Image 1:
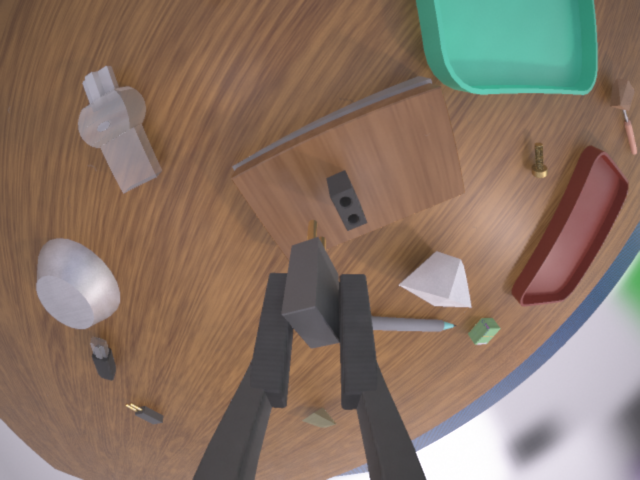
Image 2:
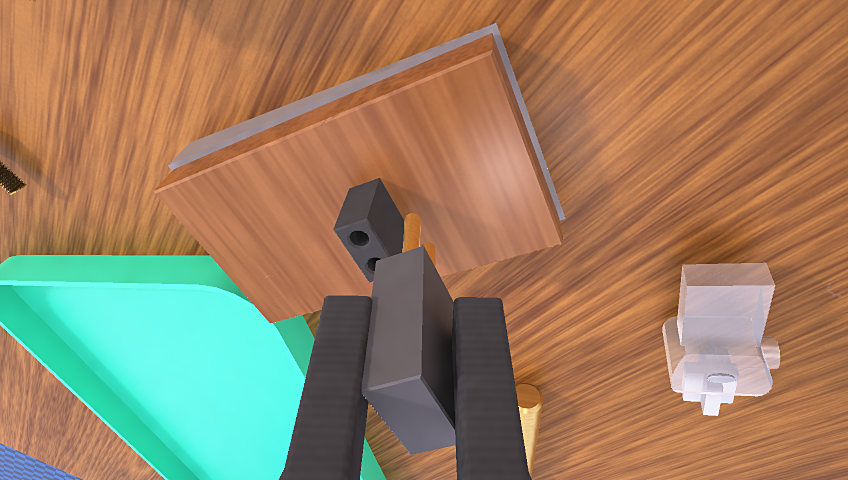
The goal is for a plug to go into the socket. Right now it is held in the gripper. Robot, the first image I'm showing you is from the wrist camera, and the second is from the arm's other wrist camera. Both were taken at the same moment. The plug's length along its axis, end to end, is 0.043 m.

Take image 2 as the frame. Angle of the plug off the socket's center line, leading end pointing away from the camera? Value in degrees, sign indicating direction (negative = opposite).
1.5

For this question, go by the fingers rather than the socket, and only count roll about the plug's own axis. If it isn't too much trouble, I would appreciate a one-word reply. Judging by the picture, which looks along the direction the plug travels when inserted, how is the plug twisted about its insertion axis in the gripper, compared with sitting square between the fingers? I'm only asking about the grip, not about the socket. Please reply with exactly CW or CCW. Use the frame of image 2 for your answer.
CCW

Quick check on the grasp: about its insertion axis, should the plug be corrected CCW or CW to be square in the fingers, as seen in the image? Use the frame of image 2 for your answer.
CW

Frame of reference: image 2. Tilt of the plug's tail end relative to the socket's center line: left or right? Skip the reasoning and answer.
right

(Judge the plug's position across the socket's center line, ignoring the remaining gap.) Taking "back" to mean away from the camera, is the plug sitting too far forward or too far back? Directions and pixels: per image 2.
too far forward

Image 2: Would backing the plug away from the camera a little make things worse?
No

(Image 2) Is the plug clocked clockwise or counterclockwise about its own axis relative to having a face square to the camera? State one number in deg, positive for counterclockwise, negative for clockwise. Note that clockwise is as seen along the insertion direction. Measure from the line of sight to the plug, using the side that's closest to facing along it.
24.3

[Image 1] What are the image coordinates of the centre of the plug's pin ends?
[317, 231]

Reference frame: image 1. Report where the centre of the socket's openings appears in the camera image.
[349, 211]

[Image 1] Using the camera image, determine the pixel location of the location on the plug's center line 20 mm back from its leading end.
[315, 269]

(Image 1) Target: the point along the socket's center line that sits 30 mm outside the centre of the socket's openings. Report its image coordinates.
[365, 267]

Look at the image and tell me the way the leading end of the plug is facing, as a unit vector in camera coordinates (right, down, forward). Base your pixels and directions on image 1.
[0.01, -0.61, 0.79]

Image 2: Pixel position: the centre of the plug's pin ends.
[420, 234]

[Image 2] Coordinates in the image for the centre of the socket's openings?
[367, 253]

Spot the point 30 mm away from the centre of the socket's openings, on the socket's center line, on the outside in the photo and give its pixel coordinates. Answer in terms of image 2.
[336, 363]

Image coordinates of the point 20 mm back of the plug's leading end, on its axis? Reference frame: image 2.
[418, 303]

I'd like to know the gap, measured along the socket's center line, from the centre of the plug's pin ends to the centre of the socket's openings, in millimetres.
1.6

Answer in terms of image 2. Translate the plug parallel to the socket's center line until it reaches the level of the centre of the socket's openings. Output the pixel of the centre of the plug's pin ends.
[421, 229]

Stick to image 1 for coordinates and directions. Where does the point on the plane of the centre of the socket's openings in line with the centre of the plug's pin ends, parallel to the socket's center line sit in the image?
[317, 229]
